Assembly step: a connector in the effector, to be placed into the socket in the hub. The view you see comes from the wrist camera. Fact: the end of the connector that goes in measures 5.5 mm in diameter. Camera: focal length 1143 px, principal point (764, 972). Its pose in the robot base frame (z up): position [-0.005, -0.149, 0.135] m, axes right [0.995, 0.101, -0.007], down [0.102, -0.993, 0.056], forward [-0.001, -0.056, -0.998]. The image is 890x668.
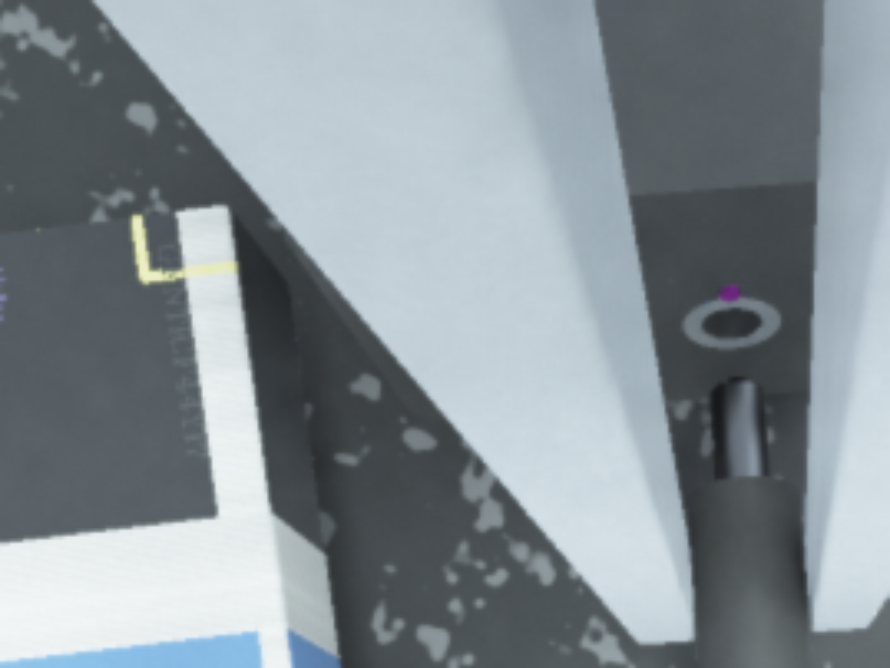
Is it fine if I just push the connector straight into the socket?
Yes. It's lined up and straight, so slide it straight in.
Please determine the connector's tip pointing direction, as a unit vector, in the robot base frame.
[-0.17, 0.99, 0.00]
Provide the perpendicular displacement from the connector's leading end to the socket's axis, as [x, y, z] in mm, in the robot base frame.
[0.0, 0.0, -0.1]
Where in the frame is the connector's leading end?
(736, 385)
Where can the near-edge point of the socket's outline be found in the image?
(730, 307)
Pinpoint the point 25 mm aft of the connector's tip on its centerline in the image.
(753, 639)
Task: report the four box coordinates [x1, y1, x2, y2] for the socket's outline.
[701, 307, 762, 339]
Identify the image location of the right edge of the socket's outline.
(762, 321)
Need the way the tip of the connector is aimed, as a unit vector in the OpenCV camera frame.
[-0.07, -1.00, -0.06]
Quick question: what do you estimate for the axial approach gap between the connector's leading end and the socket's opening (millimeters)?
6.1 mm
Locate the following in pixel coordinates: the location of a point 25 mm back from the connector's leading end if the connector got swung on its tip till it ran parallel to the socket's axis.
(753, 639)
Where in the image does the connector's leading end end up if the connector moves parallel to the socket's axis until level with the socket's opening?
(731, 323)
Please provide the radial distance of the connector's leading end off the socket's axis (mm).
0.1 mm
